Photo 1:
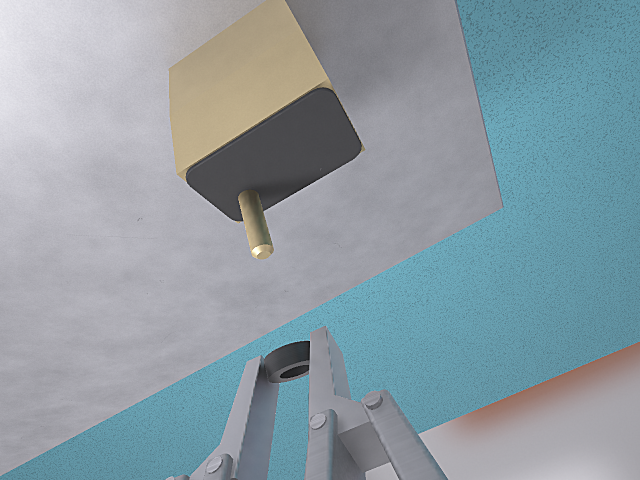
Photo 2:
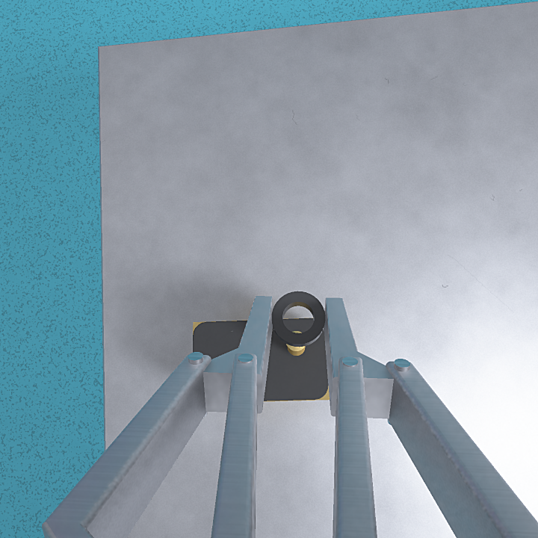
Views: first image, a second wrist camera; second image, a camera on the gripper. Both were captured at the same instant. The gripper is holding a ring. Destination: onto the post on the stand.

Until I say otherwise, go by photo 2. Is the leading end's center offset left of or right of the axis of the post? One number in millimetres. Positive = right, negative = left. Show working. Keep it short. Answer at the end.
Leading end at (298, 321), post at (296, 340)
Gap along the axis ≈ 44.2 mm
Pushed straight on, it lands at (297, 333)
Its miss has a component of 1.8 px right
Scale that way ≈ 2.04 px/mm
Offset = 1.8 / 2.04 = 0.9 mm
Final answer: 0.9
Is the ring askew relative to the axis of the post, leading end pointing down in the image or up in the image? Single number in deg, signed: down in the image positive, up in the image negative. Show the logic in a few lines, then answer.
Leading end at (298, 321)
10 mm back along its center line: (298, 315)
If it were straight, that would be at (298, 317)
The difference has a component of 1.5 px up in the image
At about 2.62 px/mm, that's 1.5 / 2.62 = 0.6 mm
Its rear end leans asin(0.6 / 10) = 3° that way, so its leading end points down in the image
Final answer: 3
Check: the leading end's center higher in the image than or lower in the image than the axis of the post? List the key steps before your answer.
Leading end at (298, 321), post at (296, 340)
Gap along the axis ≈ 44.2 mm
Pushed straight on, it lands at (297, 333)
Its miss has a component of 7.1 px up in the image
Scale that way ≈ 2.05 px/mm
Offset = 7.1 / 2.05 = 3.5 mm
Final answer: Higher
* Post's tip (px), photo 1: (263, 255)
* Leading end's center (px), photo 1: (290, 352)
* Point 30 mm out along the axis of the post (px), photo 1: (279, 315)
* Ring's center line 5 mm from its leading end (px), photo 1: (294, 365)
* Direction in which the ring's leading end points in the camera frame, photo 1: [-0.31, -0.80, 0.51]
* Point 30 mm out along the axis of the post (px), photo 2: (296, 333)
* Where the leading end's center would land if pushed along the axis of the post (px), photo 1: (266, 259)
